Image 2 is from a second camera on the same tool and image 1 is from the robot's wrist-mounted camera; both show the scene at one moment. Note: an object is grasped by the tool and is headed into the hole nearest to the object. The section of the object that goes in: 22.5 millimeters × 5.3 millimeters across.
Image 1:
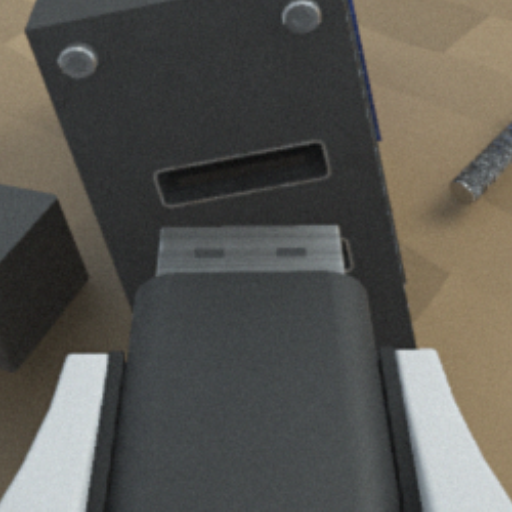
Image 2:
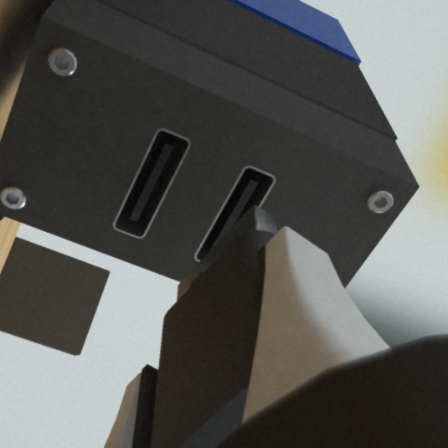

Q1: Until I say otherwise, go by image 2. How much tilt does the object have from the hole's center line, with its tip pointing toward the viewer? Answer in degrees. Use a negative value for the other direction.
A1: 0
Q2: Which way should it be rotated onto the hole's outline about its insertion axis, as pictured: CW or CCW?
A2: CCW
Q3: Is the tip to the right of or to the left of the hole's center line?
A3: left
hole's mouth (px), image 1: [242, 174]
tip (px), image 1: [250, 241]
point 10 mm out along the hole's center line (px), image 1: [242, 224]
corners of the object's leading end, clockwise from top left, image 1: [160, 226], [339, 223], [338, 255], [162, 258]
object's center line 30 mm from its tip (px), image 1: [252, 450]
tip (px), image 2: [225, 253]
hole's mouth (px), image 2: [233, 219]
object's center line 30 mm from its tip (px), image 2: [228, 375]
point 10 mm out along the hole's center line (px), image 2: [234, 249]
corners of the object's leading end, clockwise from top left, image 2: [253, 203], [277, 219], [199, 299], [176, 285]
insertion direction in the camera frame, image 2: [0.00, -0.54, 0.84]
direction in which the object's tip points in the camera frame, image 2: [0.00, -0.54, 0.84]
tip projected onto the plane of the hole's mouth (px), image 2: [224, 219]
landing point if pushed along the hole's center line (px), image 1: [249, 182]
